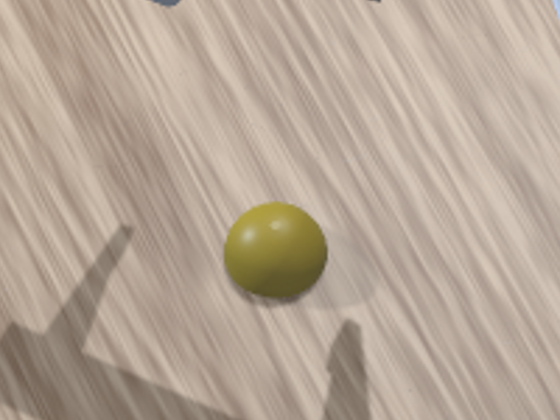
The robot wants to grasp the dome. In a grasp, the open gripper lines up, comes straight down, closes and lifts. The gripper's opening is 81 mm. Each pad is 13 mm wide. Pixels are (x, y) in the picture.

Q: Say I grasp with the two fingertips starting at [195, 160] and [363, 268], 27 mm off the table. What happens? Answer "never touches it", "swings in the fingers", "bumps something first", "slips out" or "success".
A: never touches it
